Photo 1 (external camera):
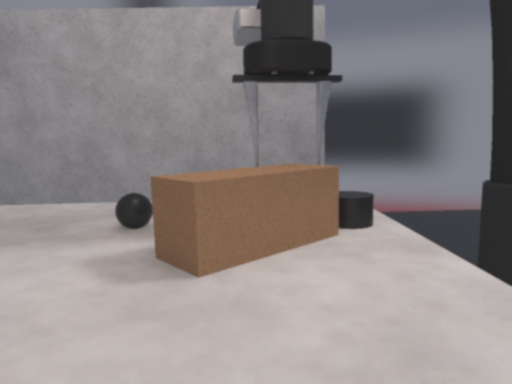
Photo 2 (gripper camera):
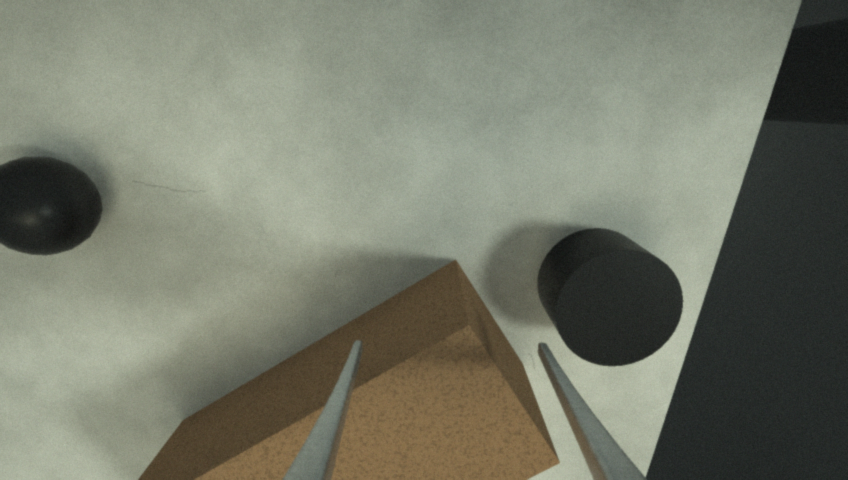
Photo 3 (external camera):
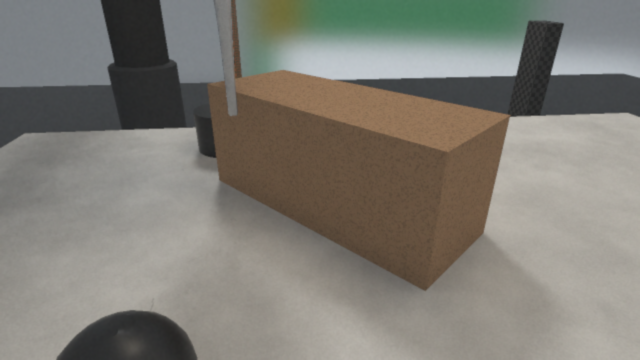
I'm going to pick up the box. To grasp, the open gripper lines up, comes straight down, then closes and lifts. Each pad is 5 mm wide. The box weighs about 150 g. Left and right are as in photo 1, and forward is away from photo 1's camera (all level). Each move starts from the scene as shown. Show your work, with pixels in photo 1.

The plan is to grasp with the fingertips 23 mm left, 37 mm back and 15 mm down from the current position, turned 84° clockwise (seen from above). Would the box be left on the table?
Open fingertips: [258, 191] and [276, 200]
Their height above the table: 40 mm
Way in: a finger hits the box at [274, 171].
Answer: Yes

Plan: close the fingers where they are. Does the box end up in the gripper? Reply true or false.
Open fingertips: [259, 175] and [317, 173]
Their height above the table: 55 mm
Way in: clear.
The fingers overlap it by 10 mm from their tips.
They meet a corner or a slope.
That's too steep for friction to hold.
Answer: false
